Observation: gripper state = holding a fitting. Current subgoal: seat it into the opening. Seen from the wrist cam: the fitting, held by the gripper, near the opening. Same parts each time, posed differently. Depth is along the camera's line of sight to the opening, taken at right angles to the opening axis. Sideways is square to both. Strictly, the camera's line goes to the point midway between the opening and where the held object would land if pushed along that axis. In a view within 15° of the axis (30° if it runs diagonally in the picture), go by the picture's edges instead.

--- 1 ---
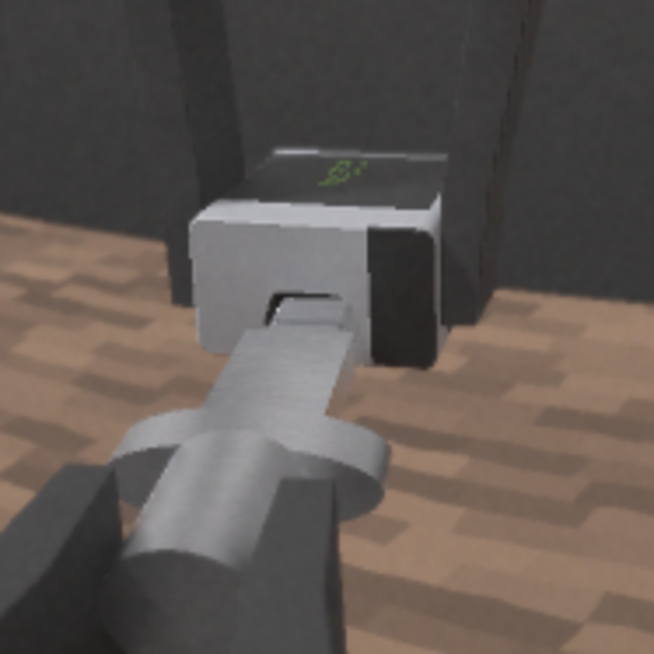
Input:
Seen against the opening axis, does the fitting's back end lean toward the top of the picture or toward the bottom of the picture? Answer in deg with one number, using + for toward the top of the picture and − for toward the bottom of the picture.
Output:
1
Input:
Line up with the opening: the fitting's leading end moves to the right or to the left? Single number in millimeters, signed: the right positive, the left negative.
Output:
-2.0
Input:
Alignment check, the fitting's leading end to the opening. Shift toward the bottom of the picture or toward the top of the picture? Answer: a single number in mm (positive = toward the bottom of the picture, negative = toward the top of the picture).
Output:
0.8
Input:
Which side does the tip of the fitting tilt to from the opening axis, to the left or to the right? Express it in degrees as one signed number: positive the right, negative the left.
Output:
-7
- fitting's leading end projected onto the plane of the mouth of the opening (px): (320, 309)

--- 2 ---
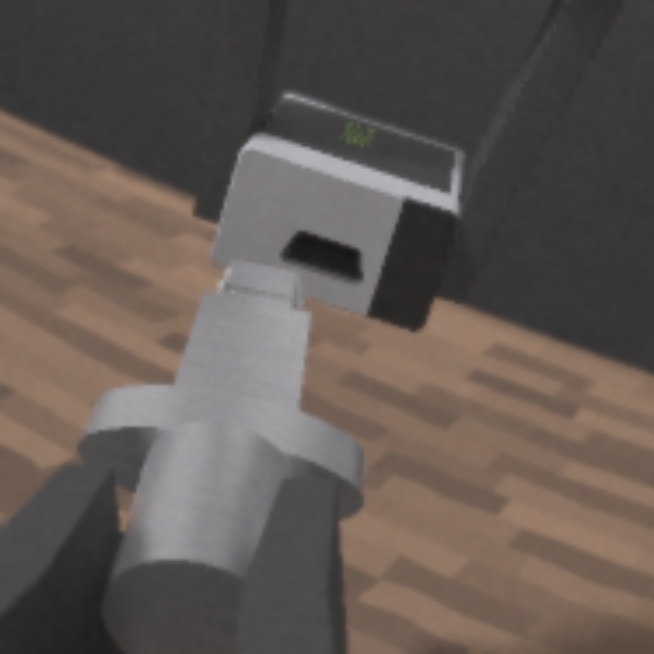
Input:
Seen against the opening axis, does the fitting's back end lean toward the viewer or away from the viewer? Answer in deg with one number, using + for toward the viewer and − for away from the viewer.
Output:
-1
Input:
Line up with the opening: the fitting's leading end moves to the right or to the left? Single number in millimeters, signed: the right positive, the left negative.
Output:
7.6
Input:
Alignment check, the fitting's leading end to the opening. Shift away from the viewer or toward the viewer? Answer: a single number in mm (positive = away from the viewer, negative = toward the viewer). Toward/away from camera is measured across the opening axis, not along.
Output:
1.4
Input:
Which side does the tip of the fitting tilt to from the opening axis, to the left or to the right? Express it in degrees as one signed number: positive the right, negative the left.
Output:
-5
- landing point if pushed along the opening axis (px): (287, 231)

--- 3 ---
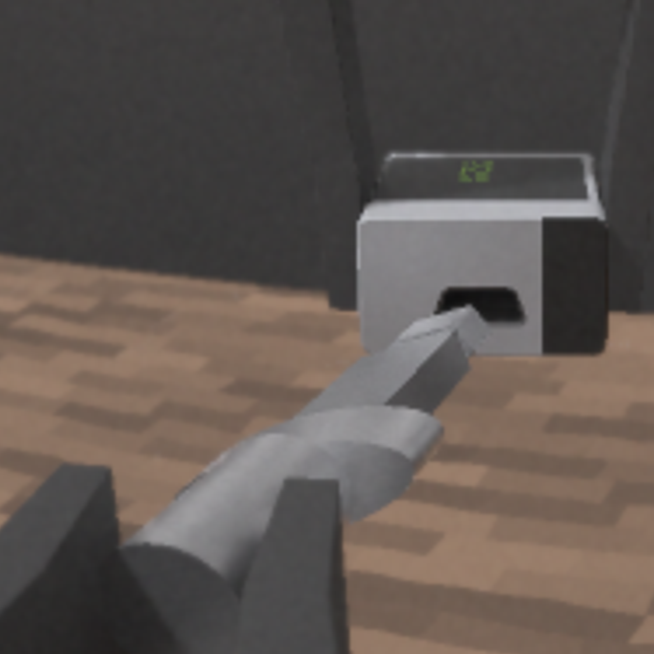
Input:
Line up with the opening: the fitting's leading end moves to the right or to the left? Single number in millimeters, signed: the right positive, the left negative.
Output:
4.3
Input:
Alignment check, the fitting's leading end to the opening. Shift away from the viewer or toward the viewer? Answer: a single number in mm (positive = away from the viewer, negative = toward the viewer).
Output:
-0.9
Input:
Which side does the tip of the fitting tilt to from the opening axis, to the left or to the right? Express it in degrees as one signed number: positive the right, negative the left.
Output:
15
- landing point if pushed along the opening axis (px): (451, 308)

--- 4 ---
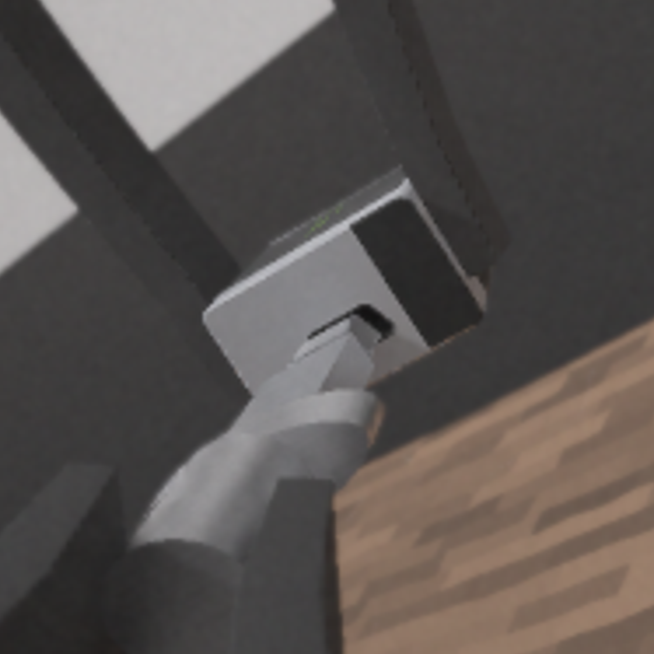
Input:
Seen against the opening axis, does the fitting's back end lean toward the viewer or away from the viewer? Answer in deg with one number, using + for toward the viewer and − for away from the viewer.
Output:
0
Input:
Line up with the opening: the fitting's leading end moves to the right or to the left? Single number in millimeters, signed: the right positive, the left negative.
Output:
0.9
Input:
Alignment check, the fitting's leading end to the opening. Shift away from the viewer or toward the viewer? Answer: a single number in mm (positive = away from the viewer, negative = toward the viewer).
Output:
-1.7
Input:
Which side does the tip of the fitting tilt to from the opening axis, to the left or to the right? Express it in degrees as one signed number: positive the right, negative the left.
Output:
0
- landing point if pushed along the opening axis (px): (337, 341)
